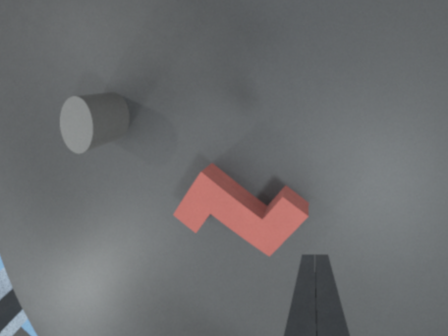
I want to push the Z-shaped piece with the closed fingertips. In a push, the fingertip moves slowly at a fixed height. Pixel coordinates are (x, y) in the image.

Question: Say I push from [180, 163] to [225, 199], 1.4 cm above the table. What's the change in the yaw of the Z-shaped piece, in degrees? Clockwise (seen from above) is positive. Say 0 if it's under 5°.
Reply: 0
